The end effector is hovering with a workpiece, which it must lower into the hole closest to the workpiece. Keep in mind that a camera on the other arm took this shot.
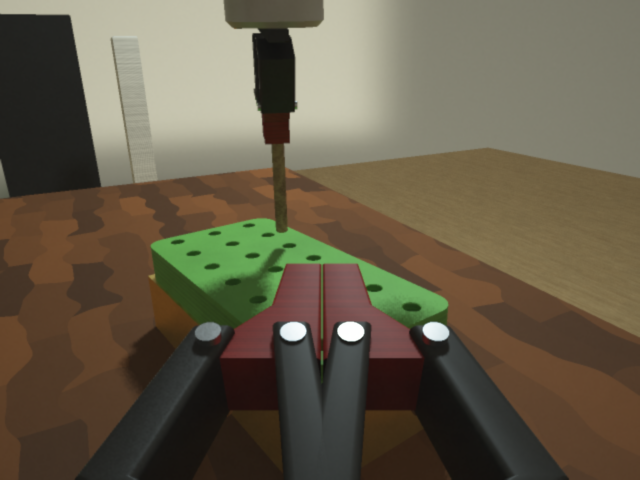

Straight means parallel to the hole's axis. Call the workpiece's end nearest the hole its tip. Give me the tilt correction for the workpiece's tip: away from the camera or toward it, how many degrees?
Toward the camera, 6°
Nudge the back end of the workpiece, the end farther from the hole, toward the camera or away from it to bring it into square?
Away from it
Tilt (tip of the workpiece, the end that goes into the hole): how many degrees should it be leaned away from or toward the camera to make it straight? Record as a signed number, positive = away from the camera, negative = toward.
-6°
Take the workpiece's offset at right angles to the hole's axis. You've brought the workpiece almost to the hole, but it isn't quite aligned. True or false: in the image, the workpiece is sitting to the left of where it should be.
True
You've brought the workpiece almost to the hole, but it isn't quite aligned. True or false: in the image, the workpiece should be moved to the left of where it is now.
False
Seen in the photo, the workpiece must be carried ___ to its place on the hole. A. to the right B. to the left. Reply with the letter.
A
